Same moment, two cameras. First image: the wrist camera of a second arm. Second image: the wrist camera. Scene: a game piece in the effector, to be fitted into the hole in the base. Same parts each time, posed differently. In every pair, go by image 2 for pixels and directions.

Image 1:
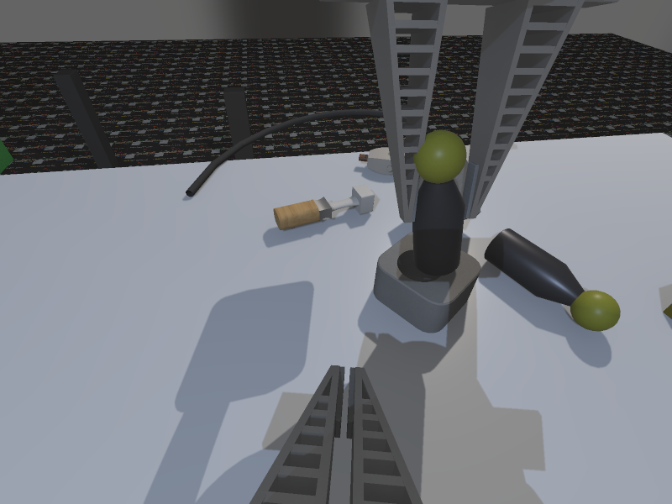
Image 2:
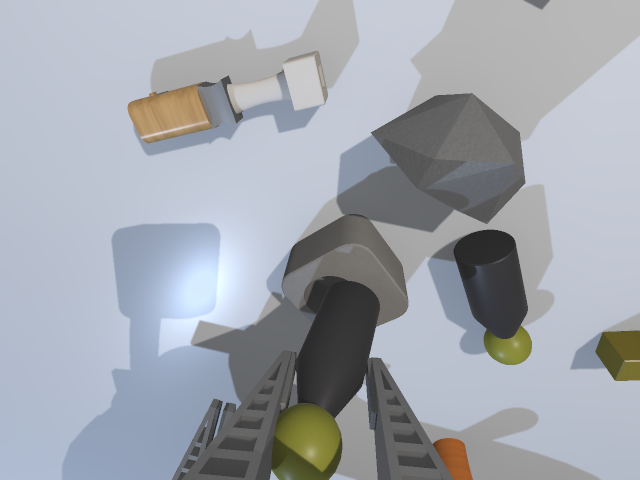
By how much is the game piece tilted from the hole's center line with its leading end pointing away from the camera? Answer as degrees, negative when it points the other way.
1
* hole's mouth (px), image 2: (331, 297)
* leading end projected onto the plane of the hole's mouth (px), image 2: (352, 298)
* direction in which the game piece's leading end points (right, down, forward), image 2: [0.29, -0.51, 0.81]
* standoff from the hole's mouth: 2.6 mm

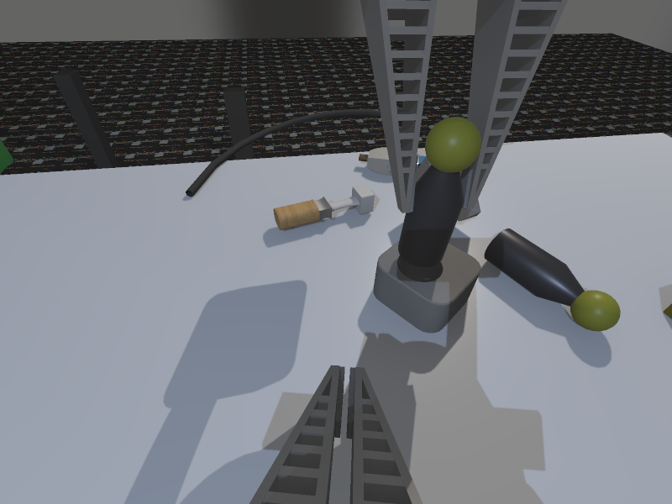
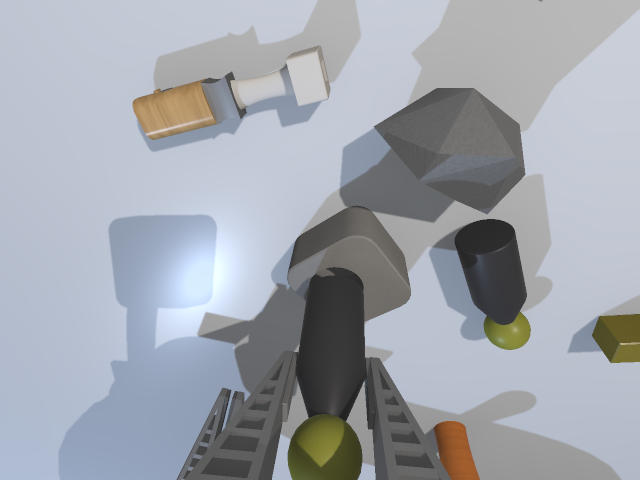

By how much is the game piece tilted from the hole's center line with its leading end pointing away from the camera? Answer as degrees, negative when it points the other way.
-4
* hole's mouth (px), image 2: (336, 288)
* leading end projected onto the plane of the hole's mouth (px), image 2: (336, 282)
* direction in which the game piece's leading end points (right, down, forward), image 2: [0.08, -0.62, 0.78]
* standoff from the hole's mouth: 7.9 mm

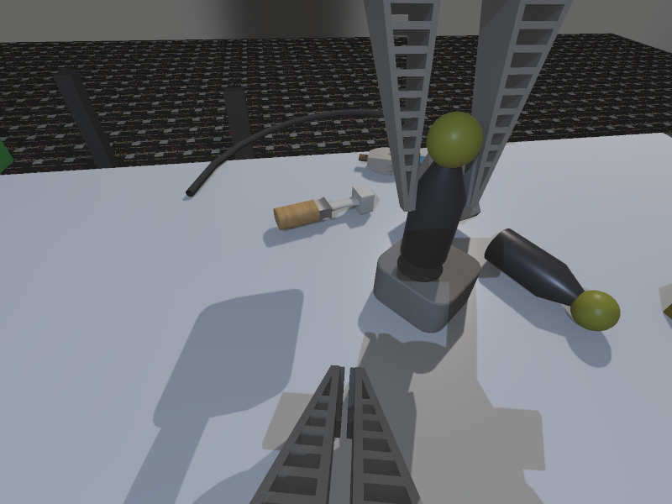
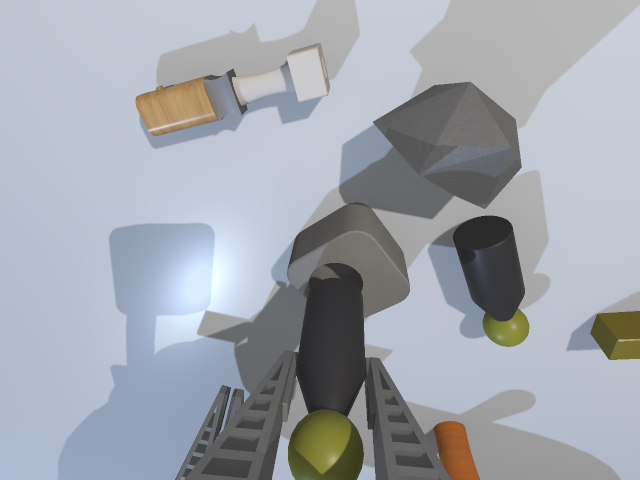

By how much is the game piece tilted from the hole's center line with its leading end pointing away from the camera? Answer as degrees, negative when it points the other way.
0
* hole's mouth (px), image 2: (335, 284)
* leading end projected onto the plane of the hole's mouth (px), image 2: (335, 284)
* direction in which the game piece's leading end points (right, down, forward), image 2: [0.08, -0.56, 0.82]
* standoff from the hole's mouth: 9.6 mm
